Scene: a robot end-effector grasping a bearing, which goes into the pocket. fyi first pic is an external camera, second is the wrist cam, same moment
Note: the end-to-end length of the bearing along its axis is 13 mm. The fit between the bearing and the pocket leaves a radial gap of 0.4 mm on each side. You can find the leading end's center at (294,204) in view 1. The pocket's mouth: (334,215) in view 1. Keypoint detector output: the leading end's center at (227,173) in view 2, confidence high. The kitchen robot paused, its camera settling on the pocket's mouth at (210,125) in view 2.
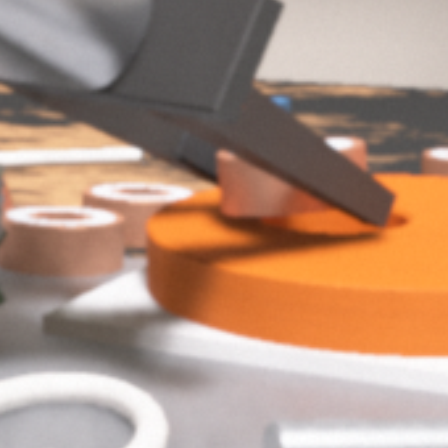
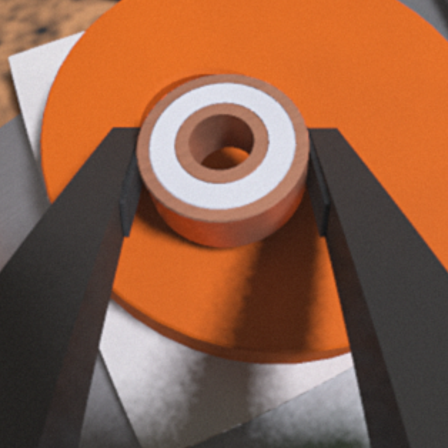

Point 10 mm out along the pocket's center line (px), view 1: (335,172)
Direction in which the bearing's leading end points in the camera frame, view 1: [0.10, 0.99, 0.12]
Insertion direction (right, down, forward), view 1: [0.01, 0.98, 0.21]
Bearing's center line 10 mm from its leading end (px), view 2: (222,148)
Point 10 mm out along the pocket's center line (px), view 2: (210,99)
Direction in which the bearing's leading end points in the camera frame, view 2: [0.08, 0.57, 0.82]
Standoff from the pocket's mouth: 5 mm
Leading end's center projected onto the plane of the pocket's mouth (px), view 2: (226,185)
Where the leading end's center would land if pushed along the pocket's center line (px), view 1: (294,227)
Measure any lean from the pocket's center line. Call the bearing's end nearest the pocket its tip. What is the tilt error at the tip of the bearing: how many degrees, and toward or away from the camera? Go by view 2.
1.7° away from the camera
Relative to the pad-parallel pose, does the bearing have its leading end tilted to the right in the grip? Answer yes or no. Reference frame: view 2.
Yes
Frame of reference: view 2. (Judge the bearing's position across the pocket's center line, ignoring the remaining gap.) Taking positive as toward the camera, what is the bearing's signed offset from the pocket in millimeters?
+15 mm
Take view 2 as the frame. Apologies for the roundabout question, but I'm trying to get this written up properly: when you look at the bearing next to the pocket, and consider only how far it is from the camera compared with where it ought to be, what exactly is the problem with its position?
It's too close to the camera
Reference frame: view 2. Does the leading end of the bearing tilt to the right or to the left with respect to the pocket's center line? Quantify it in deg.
Right, 7.0 degrees
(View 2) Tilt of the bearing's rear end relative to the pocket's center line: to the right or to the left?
Left
